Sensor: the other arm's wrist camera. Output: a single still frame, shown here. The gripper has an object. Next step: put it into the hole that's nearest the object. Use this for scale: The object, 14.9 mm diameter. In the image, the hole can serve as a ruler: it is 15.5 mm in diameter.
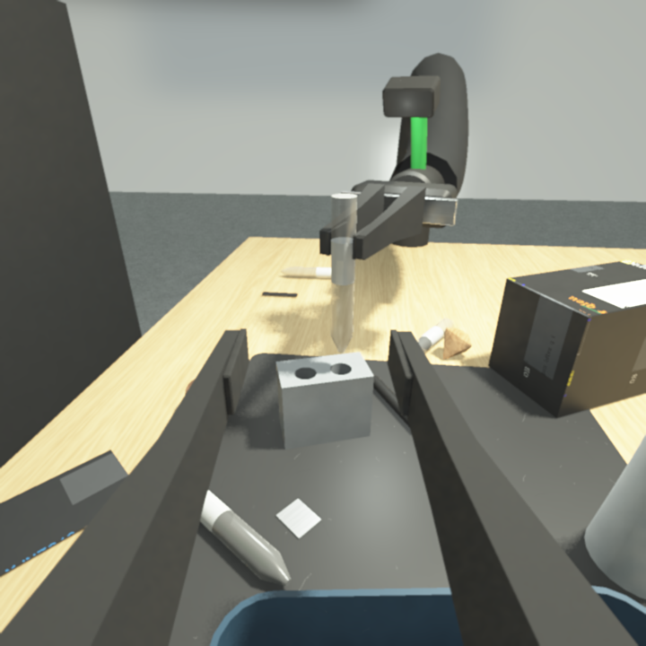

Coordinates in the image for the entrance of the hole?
[340, 368]

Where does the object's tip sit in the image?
[341, 351]

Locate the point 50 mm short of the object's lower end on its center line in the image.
[342, 284]

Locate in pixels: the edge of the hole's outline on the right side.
[351, 369]

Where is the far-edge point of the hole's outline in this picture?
[341, 363]

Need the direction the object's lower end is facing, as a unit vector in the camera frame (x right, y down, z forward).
[0.00, 0.89, 0.45]

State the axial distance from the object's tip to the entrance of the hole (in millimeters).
13.9 mm

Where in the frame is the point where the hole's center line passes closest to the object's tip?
[341, 351]

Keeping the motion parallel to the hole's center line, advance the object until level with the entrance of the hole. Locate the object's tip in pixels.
[341, 368]
